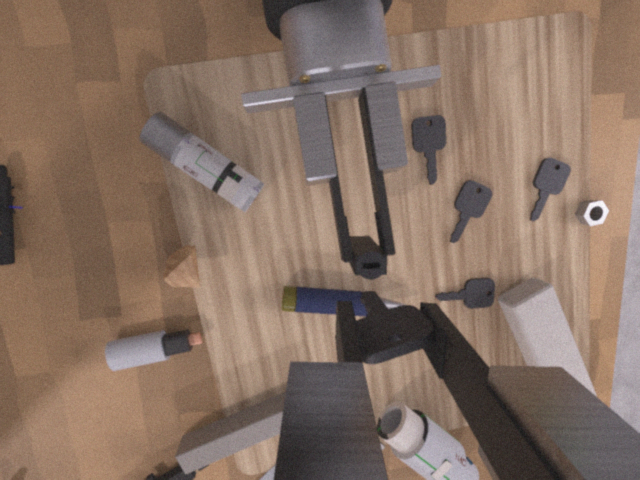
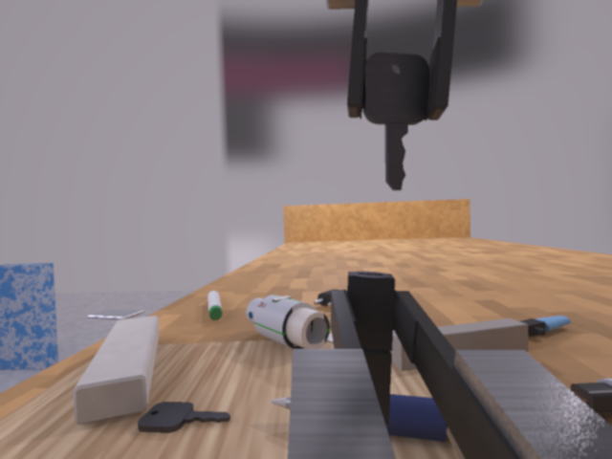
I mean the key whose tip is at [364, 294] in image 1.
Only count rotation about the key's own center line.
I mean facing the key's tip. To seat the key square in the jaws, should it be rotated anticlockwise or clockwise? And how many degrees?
19 degrees anticlockwise
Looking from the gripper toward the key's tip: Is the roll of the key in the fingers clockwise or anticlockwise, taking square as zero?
anticlockwise
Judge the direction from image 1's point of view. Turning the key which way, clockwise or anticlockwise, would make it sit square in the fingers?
clockwise
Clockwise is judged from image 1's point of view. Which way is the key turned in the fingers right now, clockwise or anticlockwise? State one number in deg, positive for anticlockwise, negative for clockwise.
+19
